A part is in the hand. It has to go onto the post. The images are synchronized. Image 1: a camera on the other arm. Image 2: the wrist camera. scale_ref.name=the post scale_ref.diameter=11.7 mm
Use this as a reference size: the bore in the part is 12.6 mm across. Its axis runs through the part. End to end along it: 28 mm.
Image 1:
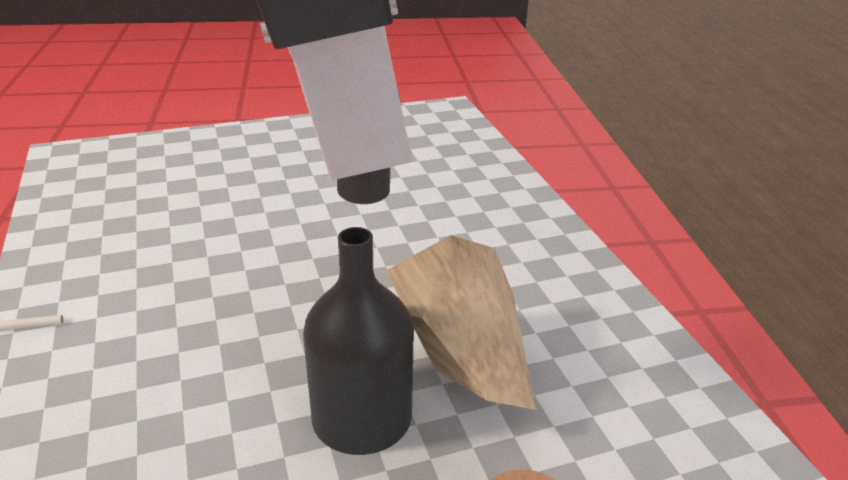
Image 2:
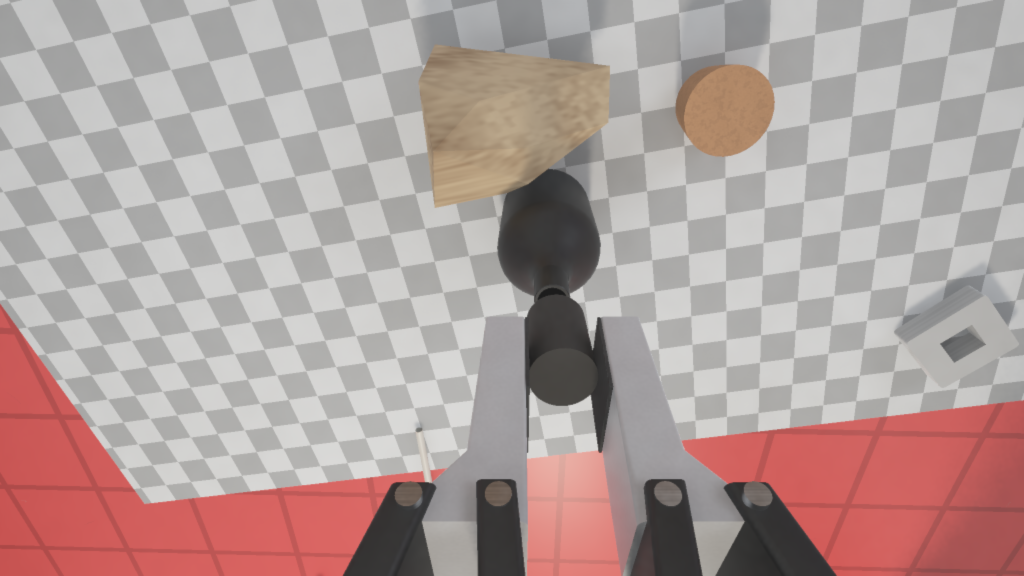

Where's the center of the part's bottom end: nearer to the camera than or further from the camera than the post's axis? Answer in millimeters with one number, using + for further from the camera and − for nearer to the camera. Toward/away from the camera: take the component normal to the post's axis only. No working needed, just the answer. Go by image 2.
-3.1

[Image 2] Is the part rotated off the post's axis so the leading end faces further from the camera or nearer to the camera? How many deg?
Further, 1.3 deg

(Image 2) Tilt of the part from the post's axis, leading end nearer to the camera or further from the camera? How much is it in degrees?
Further, 1.3 deg

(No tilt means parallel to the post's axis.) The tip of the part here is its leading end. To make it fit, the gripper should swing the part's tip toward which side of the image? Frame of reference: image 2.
Right

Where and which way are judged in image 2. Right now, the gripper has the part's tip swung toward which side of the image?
Left

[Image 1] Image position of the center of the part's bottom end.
(363, 190)

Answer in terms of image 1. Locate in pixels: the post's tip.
(355, 236)

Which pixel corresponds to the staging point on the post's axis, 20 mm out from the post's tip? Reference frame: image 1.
(353, 183)

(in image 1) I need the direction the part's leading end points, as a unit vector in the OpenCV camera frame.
[-0.06, 0.81, 0.59]

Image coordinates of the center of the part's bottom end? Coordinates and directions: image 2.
(555, 320)

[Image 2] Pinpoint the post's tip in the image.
(552, 300)

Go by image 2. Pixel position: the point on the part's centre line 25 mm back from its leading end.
(562, 370)

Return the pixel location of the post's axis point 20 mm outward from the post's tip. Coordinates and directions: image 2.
(554, 334)

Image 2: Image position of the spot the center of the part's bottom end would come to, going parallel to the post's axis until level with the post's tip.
(553, 292)

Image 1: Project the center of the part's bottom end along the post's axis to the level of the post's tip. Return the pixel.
(364, 235)
